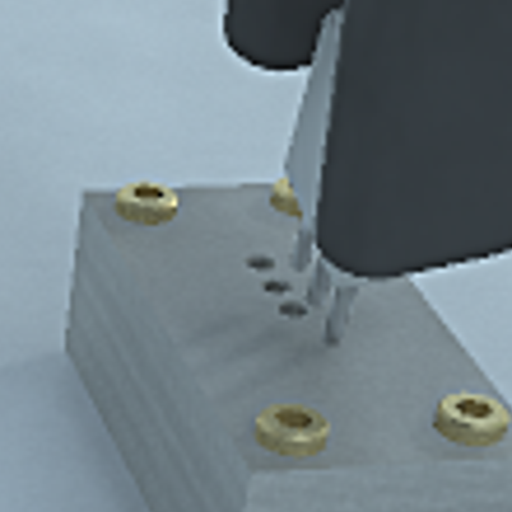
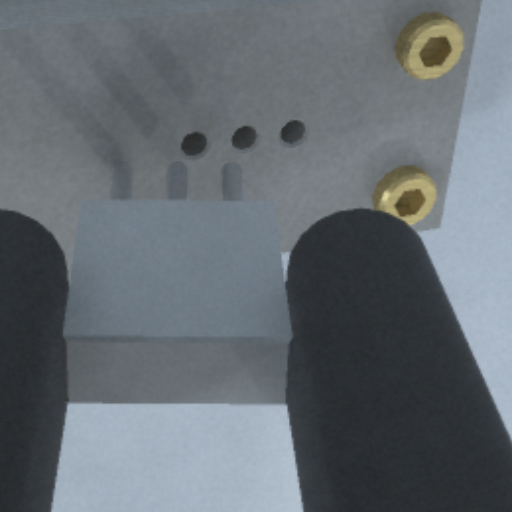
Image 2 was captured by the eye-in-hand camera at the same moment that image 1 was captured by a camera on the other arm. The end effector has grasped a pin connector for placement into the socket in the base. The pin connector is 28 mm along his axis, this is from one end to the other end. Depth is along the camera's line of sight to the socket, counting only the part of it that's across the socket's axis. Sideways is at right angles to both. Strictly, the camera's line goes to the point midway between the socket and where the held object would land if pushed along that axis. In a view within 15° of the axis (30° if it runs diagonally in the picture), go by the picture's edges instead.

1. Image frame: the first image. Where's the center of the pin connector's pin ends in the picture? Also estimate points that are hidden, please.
(315, 300)
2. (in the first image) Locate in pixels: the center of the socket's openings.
(276, 285)
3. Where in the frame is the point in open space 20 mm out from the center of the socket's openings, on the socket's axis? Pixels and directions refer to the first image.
(309, 92)
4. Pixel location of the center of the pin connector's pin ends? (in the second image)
(177, 171)
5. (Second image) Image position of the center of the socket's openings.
(245, 139)
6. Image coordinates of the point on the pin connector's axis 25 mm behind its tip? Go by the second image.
(177, 344)
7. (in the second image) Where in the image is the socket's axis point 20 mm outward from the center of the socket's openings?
(331, 264)
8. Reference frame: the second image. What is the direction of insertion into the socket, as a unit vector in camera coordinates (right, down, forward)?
[-0.30, -0.44, 0.85]
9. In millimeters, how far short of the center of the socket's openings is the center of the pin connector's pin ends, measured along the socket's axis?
2.0 mm
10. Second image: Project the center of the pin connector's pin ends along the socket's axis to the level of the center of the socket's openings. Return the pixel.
(170, 159)
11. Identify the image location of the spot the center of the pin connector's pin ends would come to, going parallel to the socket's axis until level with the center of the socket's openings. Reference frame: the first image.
(311, 319)
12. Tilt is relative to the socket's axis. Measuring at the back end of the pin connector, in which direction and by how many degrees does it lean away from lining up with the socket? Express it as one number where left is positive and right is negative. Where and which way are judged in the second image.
+14°
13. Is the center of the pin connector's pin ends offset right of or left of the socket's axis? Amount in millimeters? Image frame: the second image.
Left, 7.0 mm
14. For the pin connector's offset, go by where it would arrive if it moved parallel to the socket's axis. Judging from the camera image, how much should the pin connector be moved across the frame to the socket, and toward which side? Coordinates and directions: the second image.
7.0 mm toward the right
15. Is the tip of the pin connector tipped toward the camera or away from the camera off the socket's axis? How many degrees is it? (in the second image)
Away, 11°
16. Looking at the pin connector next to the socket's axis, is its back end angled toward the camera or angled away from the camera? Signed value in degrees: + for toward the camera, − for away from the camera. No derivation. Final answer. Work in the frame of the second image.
11
